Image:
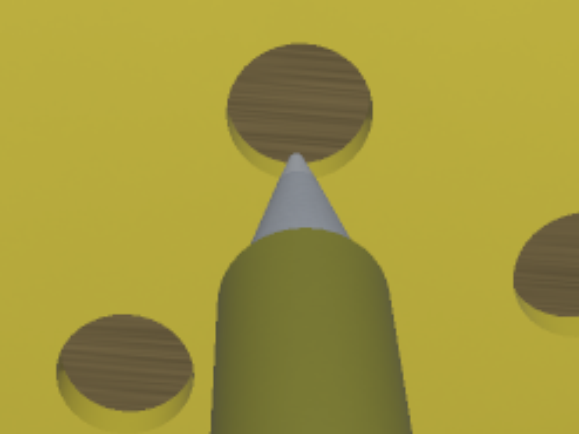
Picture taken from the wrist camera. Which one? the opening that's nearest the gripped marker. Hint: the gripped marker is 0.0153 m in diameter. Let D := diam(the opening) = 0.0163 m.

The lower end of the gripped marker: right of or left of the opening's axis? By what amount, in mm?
left, 0.8 mm
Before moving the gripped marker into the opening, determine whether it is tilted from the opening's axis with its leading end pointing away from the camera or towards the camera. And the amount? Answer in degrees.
towards, 2°
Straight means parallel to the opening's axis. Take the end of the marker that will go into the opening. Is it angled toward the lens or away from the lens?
Toward the lens
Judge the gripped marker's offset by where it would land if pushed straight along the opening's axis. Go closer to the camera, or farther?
Closer.
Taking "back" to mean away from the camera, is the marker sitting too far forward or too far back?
too far back
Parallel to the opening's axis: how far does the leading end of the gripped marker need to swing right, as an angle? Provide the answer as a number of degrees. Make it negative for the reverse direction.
0
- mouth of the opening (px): (299, 113)
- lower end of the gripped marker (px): (296, 159)
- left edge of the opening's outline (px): (226, 118)
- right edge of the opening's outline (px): (372, 107)
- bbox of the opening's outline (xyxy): [226, 43, 372, 180]
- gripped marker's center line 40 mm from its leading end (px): (307, 370)
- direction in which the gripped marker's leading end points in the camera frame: [-0.03, -0.38, 0.92]
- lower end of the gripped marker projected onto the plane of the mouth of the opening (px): (294, 136)
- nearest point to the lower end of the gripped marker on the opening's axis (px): (301, 135)
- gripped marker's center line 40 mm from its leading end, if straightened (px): (309, 352)
